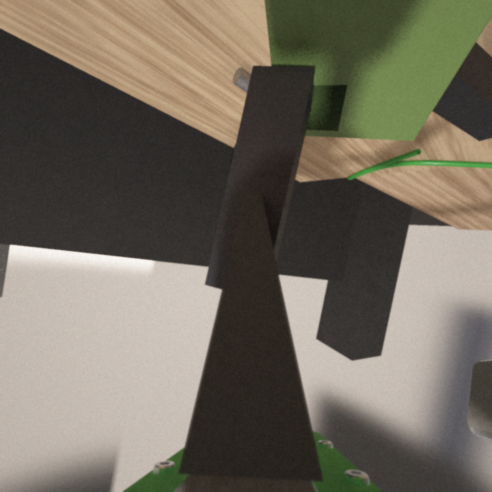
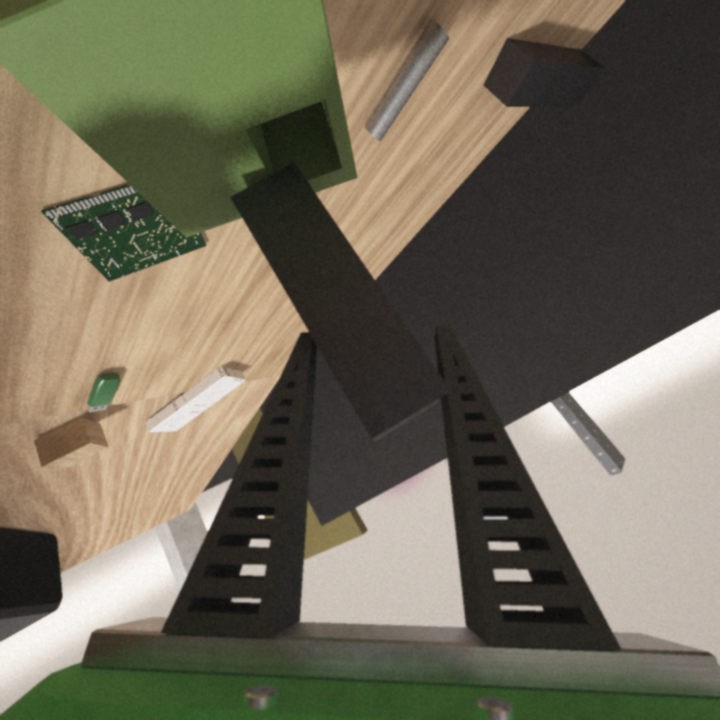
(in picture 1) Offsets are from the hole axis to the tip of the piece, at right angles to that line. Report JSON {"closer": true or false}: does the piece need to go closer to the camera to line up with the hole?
{"closer": false}
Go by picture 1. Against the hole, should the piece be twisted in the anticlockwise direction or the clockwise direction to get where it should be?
anticlockwise
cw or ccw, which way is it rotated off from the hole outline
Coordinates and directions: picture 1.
cw
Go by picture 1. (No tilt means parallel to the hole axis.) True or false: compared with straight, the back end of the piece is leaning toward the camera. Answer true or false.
false
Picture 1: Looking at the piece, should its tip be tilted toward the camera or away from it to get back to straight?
away
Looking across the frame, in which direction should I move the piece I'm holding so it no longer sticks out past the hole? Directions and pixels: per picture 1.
To the right.
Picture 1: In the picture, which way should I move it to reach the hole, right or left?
right
